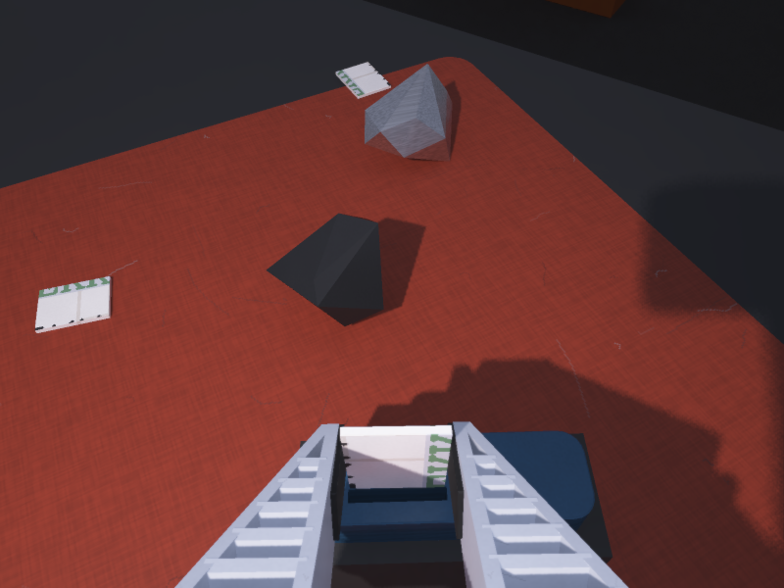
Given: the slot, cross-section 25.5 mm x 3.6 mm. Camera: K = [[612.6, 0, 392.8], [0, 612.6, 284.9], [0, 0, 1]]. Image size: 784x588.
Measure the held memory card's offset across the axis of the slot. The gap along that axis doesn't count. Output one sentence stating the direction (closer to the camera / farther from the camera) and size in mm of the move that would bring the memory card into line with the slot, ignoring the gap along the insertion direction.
Move it 1.8 mm closer to the camera.
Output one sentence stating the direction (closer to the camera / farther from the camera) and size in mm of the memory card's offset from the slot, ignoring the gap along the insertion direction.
The memory card is 1.8 mm farther from the camera.
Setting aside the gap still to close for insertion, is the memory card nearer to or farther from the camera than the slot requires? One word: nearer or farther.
farther
